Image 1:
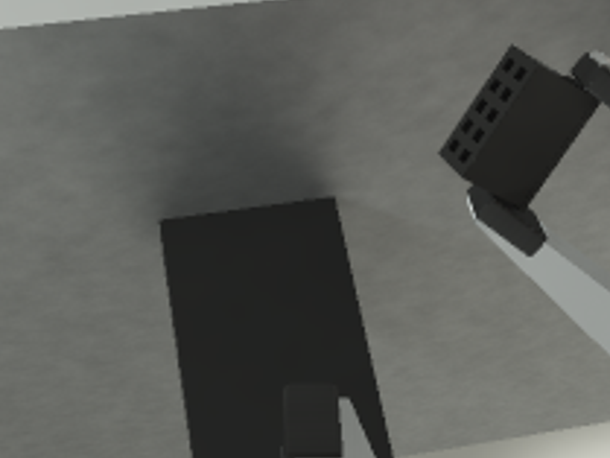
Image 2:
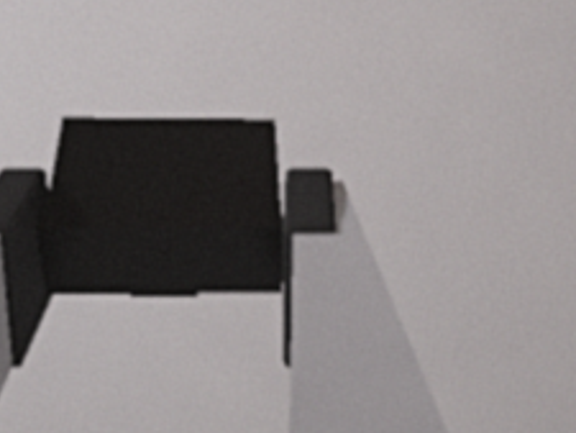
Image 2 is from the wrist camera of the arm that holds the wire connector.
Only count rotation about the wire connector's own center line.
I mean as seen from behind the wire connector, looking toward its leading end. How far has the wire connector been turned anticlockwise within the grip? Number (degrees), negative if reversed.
-5
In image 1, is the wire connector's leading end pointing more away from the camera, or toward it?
Toward
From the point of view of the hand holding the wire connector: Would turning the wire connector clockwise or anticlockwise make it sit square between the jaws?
Anticlockwise
